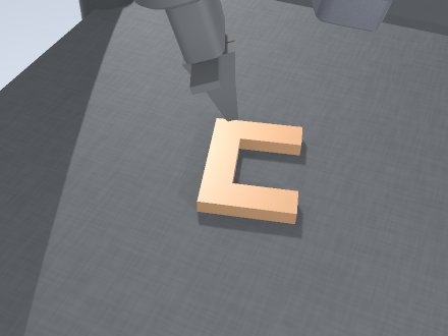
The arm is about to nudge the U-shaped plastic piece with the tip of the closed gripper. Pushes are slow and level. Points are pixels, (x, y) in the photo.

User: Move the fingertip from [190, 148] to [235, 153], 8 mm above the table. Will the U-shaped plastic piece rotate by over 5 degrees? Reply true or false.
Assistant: true

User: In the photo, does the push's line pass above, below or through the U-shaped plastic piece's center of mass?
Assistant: Above it

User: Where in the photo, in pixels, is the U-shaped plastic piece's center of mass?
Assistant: [244, 166]
